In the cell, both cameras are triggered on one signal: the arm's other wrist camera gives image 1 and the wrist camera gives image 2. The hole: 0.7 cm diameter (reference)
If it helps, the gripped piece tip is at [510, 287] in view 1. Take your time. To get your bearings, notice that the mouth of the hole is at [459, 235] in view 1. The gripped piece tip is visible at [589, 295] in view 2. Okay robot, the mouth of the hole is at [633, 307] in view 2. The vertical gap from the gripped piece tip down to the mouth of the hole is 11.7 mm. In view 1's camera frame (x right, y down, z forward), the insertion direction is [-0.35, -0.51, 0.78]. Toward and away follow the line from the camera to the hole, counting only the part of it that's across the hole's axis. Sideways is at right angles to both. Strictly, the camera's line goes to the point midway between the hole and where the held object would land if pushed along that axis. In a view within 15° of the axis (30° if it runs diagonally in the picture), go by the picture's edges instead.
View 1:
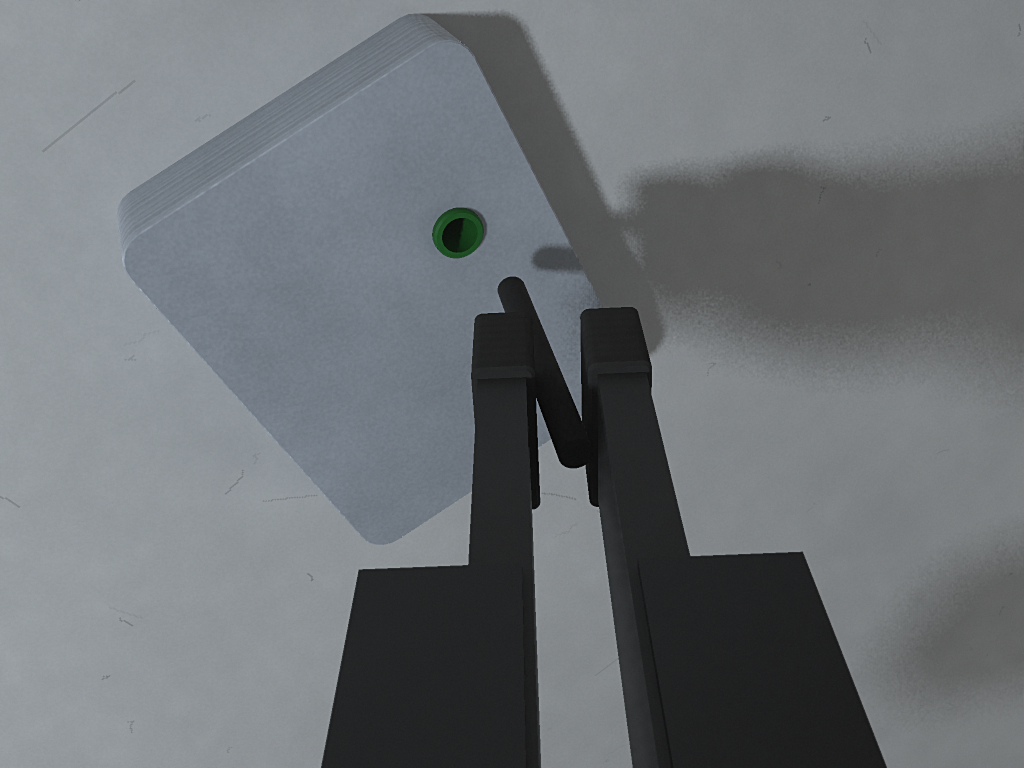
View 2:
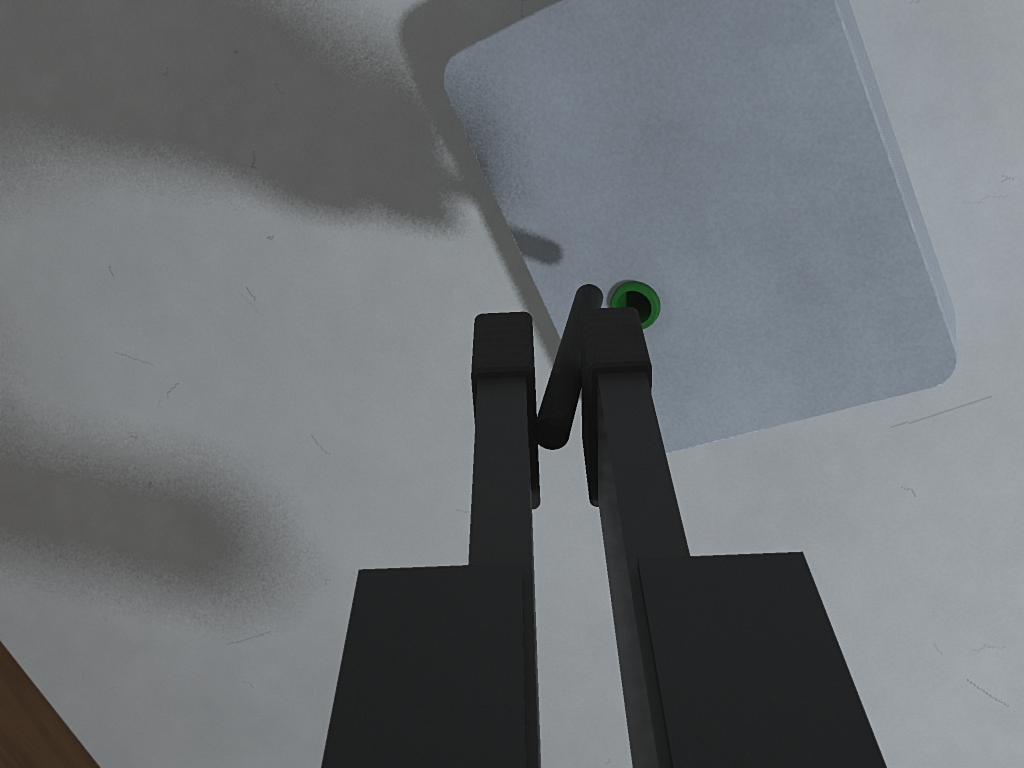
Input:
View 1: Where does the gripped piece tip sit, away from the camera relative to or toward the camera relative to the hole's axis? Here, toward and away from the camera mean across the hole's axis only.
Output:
away
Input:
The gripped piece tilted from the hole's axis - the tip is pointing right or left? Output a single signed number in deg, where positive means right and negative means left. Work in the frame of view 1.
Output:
8.6
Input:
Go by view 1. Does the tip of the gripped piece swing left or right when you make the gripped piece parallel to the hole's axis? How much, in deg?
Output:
left, 8.6°
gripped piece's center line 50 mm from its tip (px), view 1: [574, 448]
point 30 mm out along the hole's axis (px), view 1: [517, 308]
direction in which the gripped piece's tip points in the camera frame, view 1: [-0.18, -0.54, 0.82]
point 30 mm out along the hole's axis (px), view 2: [590, 372]
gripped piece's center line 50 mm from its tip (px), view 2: [552, 429]
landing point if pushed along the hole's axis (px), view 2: [606, 274]
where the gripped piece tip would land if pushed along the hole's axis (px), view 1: [489, 260]
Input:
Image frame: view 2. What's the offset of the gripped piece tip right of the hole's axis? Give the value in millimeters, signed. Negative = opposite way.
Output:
-6
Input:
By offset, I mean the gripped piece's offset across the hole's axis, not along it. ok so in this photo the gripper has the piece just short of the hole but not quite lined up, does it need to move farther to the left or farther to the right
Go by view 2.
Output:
farther to the right
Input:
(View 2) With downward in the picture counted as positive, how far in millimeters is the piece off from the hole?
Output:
-6 mm
